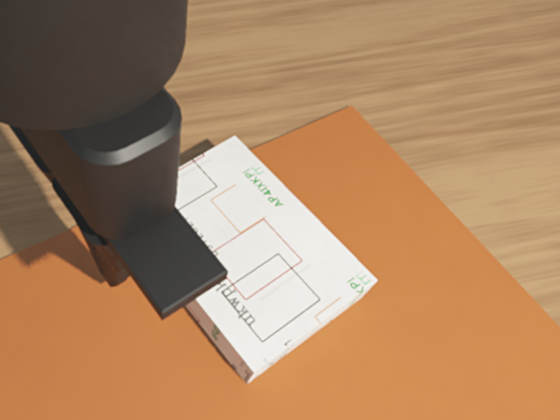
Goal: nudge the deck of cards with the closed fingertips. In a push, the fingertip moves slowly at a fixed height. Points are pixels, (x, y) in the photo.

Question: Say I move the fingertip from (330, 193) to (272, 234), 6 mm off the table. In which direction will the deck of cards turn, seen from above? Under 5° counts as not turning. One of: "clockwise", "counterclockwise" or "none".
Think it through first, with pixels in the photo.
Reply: In the photo, it goes mostly left.
The center of mass is at (240, 249). Projected to the push's height, it's at (239, 253).
The push's line passes through the center of mass.
Pushing left, through the center of mass, slides it with almost no turn.
Answer: none
